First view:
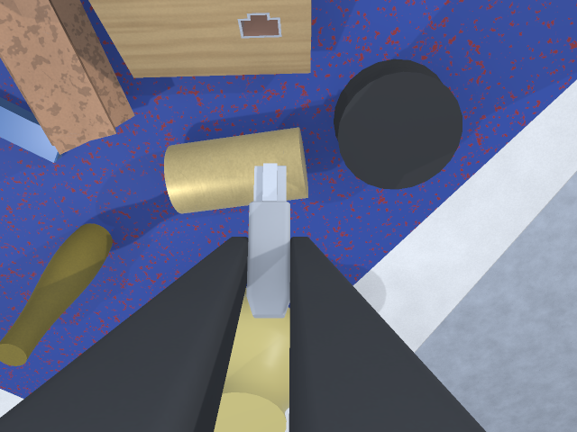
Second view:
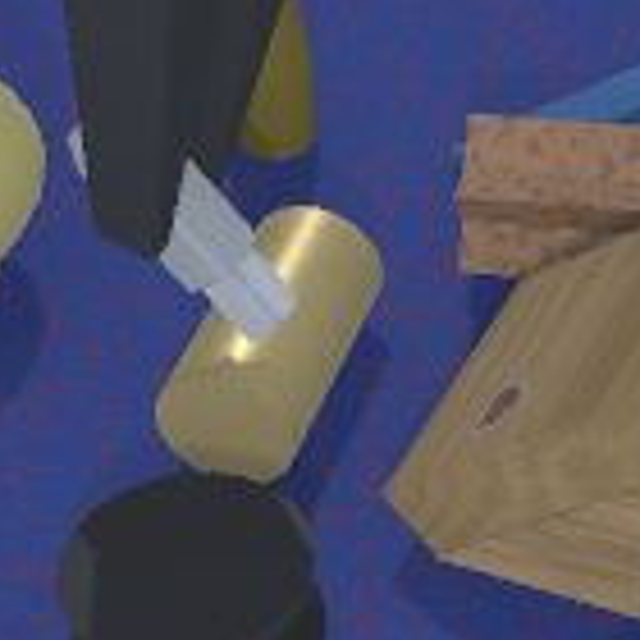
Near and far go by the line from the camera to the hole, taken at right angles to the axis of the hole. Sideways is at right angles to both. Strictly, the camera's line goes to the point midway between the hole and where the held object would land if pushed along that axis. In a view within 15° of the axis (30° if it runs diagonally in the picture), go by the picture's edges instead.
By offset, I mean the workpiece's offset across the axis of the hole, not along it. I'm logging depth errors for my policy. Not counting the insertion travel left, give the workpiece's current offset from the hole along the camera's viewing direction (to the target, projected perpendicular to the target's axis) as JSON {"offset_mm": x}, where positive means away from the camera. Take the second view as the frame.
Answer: {"offset_mm": 22.8}
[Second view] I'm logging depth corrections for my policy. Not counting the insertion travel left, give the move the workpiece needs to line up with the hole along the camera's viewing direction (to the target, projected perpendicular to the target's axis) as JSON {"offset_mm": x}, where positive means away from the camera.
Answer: {"offset_mm": -22.8}
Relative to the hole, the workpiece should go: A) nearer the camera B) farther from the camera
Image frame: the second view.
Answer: A
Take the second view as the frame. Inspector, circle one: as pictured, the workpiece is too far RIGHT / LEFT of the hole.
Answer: Left
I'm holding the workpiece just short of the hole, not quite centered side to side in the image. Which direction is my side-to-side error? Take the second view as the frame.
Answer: Leftward.
